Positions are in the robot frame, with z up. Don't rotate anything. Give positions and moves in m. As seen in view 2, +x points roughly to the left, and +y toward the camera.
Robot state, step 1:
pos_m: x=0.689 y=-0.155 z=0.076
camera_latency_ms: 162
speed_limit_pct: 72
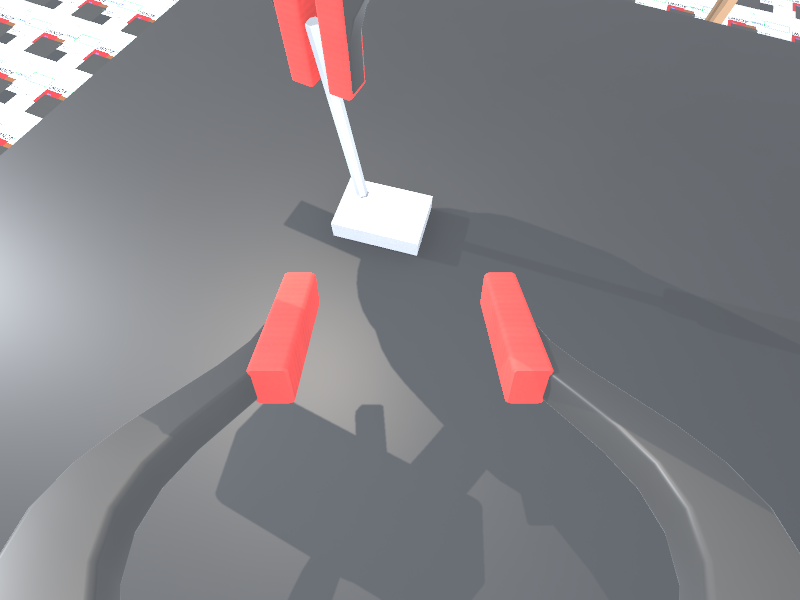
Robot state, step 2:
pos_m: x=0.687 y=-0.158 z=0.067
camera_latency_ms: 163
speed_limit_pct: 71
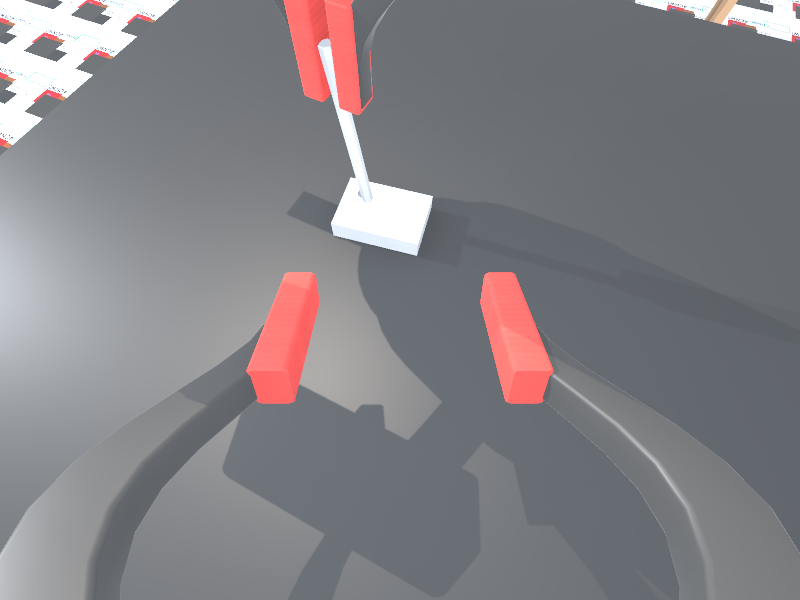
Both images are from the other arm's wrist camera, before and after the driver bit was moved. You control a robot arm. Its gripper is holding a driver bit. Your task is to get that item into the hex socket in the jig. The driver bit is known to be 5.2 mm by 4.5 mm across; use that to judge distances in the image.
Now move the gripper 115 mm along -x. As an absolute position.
x=0.572 y=-0.158 z=0.067

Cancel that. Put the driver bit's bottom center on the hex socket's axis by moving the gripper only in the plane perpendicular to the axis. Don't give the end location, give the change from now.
x=0.002 y=-0.004 z=0.000

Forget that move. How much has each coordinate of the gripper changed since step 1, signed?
x=-0.002 y=-0.003 z=-0.009
